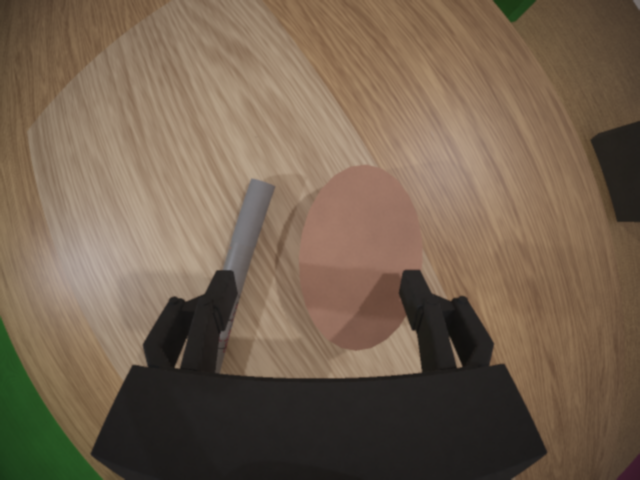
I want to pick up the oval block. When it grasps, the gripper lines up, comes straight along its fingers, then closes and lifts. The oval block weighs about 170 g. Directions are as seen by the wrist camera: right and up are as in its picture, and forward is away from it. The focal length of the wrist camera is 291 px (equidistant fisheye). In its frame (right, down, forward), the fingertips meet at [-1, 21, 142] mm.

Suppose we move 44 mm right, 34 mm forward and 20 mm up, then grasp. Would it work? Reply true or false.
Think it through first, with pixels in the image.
Open fingertips: [322, 243] and [449, 242]
Their height above the table: 11 mm
Way in: a finger hits the oval block at [319, 280].
Answer: false
